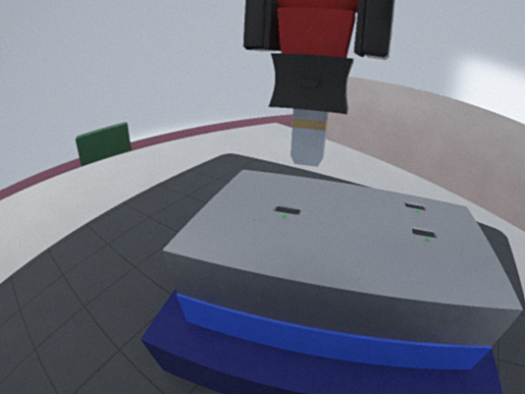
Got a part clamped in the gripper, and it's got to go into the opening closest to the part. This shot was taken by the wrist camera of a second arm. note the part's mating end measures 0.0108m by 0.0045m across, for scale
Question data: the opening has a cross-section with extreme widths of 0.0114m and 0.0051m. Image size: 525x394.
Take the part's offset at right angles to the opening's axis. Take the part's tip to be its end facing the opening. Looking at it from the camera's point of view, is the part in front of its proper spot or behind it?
front
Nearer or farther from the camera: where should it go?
farther
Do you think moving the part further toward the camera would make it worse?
Yes
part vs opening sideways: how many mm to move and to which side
6.4 mm, left
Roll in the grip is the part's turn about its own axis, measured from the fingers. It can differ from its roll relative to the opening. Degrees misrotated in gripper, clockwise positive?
-8°
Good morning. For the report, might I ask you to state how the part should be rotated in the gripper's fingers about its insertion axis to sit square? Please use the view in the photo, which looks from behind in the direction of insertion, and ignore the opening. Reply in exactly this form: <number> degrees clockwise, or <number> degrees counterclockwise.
8 degrees clockwise
